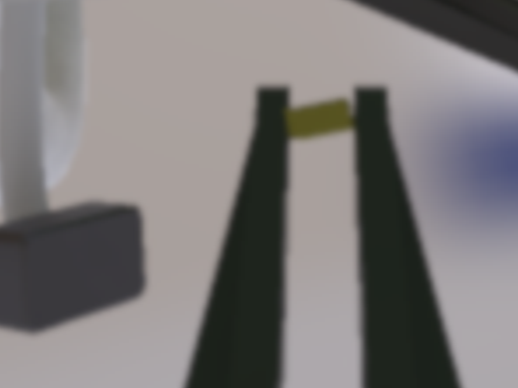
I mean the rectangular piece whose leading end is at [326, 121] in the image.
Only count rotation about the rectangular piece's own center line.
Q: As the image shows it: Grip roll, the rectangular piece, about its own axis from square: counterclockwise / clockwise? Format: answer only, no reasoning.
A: Counterclockwise

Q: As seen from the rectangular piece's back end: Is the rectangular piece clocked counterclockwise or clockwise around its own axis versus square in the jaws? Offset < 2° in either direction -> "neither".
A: Counterclockwise

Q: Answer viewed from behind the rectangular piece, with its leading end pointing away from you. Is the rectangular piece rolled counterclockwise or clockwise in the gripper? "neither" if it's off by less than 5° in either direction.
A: Counterclockwise
